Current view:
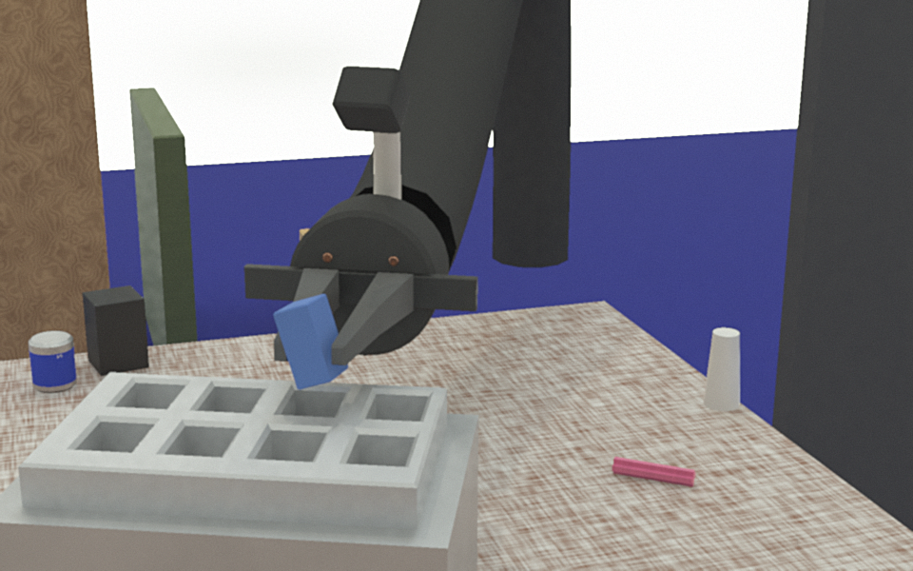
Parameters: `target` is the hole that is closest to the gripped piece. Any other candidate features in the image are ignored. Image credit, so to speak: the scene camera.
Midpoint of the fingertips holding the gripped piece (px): (308, 354)
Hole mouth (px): (313, 400)
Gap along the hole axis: 13.5 mm
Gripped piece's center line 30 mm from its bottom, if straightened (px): (322, 315)
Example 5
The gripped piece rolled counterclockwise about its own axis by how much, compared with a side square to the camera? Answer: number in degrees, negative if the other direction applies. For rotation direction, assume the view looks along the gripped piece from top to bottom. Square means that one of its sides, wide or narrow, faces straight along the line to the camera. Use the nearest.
-23
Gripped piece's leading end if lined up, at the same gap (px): (312, 372)
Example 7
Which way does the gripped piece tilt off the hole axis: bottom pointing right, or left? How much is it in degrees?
Right, 16 deg
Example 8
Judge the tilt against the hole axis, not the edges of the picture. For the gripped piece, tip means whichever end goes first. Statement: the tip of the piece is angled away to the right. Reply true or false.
true
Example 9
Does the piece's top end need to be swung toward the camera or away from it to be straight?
The top end needs to be swung toward the camera.
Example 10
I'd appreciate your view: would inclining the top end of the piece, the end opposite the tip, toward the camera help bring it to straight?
Yes
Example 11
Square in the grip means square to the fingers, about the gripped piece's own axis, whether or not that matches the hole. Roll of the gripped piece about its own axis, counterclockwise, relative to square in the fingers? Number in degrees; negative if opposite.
-5
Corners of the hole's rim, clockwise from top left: (294, 386), (346, 388), (333, 415), (278, 413)
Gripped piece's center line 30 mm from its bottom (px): (303, 315)
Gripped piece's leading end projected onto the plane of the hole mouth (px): (324, 407)
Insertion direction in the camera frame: [0.00, 0.95, 0.31]
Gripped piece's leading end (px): (323, 379)
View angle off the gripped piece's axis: 81 deg
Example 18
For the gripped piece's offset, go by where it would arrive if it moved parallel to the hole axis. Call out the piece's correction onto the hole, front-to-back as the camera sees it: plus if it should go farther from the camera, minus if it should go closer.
+8.6 mm
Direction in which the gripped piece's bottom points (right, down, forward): [0.29, 0.95, 0.11]
